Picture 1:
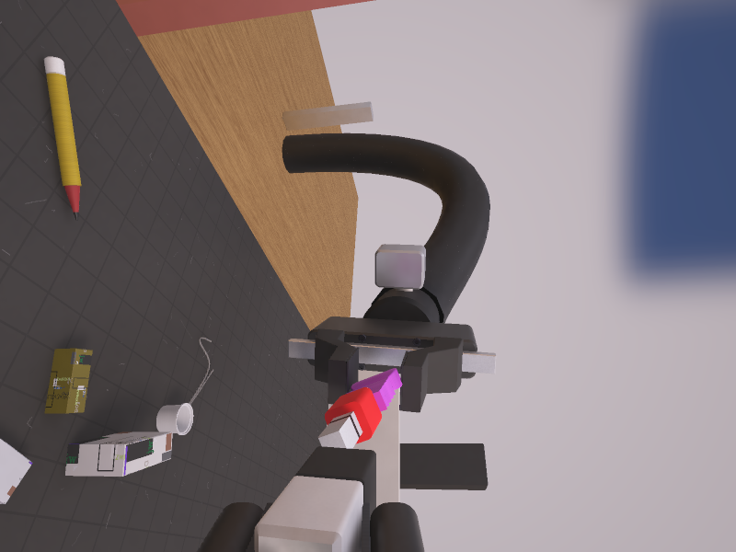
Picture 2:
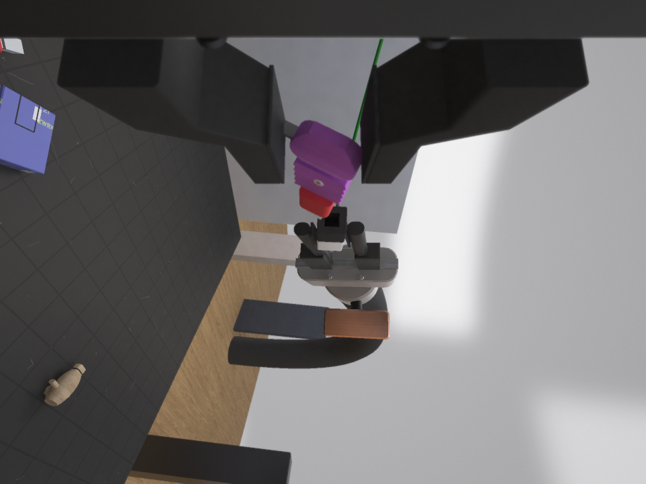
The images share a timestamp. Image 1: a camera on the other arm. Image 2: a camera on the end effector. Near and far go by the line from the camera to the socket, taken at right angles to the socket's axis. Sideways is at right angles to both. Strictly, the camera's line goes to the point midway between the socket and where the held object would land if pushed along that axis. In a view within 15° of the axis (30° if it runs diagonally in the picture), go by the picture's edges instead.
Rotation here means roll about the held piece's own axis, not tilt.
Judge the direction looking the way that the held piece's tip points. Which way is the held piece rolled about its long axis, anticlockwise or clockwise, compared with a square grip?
Clockwise
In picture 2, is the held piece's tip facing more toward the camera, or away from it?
Away
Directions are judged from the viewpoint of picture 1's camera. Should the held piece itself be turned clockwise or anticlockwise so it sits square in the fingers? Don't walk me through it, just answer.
Clockwise
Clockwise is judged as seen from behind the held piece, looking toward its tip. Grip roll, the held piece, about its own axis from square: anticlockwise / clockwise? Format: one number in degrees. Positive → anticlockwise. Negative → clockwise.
-26
